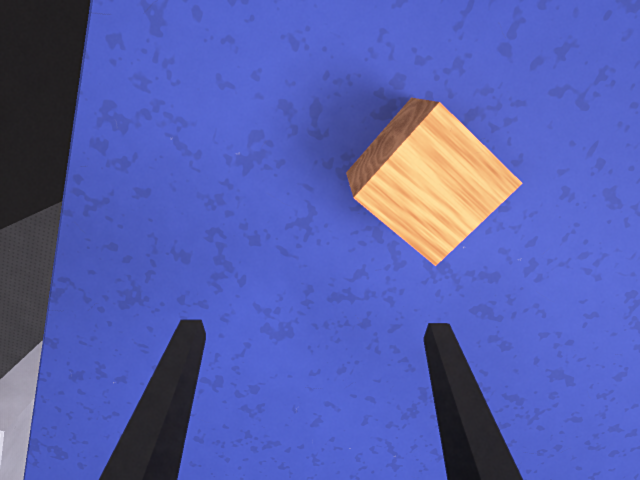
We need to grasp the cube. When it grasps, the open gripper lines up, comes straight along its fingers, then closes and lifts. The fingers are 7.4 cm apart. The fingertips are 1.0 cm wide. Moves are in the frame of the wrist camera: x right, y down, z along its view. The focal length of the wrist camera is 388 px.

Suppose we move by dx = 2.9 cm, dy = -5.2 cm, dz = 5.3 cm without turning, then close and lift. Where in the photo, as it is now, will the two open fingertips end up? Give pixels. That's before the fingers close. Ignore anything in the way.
(300, 190) and (457, 193)

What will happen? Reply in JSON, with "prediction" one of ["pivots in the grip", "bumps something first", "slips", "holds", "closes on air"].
{"prediction": "bumps something first"}
